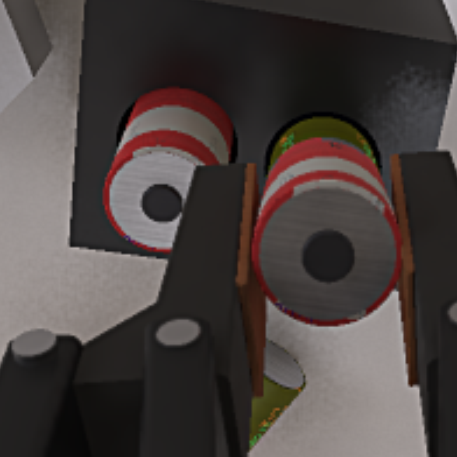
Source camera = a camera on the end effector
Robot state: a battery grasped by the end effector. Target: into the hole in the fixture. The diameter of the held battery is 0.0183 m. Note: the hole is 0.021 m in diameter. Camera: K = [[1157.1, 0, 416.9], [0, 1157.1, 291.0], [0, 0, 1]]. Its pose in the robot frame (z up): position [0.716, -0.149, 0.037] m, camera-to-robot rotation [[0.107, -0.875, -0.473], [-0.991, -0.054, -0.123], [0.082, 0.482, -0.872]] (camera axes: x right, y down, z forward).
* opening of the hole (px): [323, 167]
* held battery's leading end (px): [323, 169]
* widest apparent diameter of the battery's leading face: 105 px
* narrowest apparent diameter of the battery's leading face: 103 px
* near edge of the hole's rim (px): [321, 111]
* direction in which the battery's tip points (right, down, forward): [-0.09, -0.26, 0.96]
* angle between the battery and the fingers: 20.3°
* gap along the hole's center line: 0.0044 m
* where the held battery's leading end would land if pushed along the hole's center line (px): [322, 160]

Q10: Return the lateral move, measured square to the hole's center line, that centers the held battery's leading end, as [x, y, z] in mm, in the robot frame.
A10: [-1.4, -0.2, 0.0]

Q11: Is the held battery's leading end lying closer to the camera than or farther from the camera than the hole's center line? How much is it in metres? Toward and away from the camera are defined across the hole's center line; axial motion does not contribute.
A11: closer, 0.0014 m

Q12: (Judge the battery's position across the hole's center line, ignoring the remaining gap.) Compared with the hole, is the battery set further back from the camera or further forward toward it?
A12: Further forward

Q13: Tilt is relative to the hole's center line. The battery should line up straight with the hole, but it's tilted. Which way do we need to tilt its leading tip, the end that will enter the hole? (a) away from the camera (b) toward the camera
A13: b

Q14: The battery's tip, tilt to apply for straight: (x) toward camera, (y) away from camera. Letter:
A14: x

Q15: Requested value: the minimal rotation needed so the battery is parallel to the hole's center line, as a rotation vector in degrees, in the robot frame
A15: [1, -14, 0]
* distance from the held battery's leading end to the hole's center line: 0.0014 m
